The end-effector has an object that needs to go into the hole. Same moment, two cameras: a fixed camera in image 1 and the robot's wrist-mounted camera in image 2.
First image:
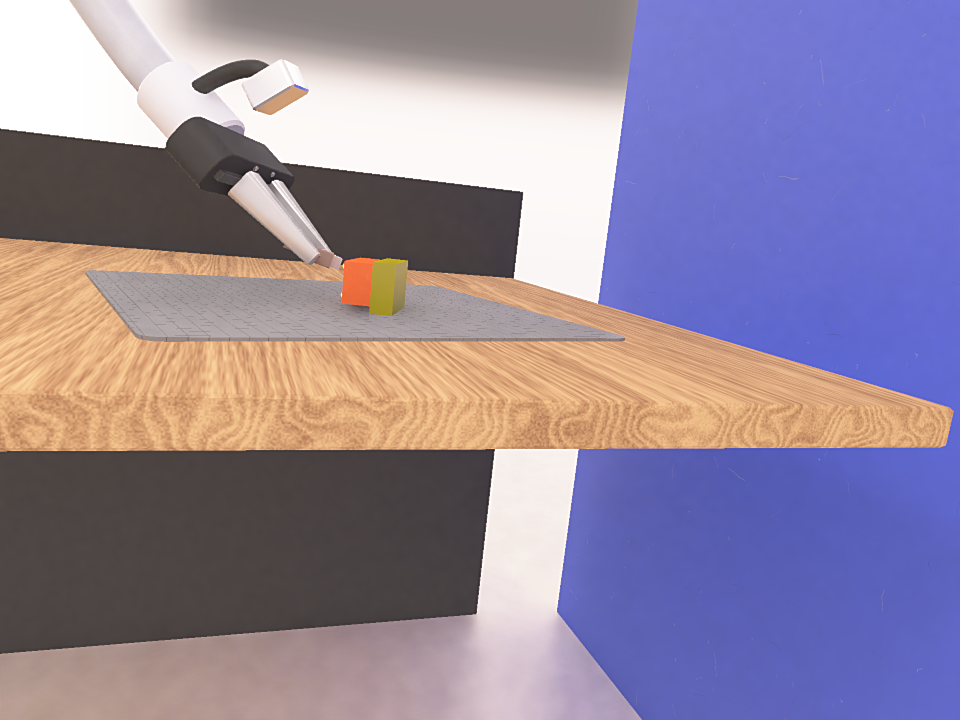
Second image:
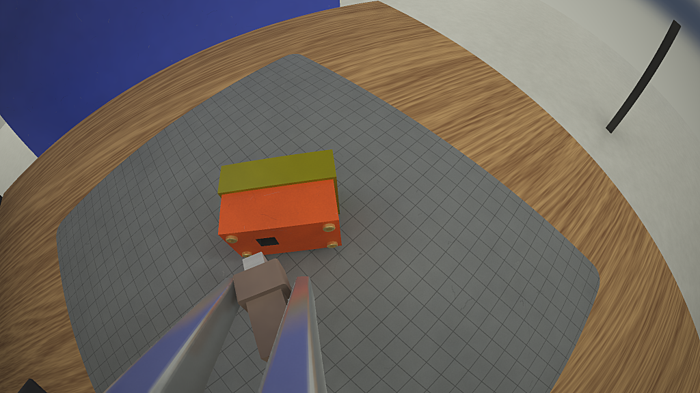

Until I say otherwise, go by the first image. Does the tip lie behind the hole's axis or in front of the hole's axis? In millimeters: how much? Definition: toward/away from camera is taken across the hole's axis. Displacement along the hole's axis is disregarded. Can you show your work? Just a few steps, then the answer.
The first image: tip at [340, 264], hole at [353, 276]
The second image: tip at [255, 261], hole at [267, 241]
Let g be the gap along the axis, d the offset away from the first image's camera, and s the offset downward in the first image
s ≈ -9.8 mm
In the first image it looks 12.8 mm out along the axis: 0.98 g - 0.21 d = 12.8
In the second image it looks -6.2 mm across the axis (right is positive): -0.94 d + 0.35 s = -6.2
Solving: g = 13.7 mm, d = 2.9 mm
Answer: 2.9 mm behind
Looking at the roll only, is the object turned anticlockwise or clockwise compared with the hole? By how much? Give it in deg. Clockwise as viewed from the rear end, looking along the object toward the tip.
3 deg anticlockwise
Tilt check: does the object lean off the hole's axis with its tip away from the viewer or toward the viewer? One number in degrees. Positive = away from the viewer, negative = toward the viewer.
+18
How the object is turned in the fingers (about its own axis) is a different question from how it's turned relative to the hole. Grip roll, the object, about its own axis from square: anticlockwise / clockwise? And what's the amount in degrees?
3 deg anticlockwise
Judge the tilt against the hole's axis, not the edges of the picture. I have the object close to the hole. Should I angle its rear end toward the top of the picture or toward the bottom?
Bottom
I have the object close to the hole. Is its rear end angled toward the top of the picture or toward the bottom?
Top
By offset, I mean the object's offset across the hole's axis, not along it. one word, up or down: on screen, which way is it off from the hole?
up
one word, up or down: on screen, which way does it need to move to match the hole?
down
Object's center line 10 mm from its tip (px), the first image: [329, 259]
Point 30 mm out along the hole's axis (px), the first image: [320, 273]
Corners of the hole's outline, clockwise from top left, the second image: [255, 239], [274, 237], [279, 244], [261, 246]
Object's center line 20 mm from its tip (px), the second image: [264, 294]
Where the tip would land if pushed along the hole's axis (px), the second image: [255, 235]
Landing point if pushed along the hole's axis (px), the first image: [355, 265]
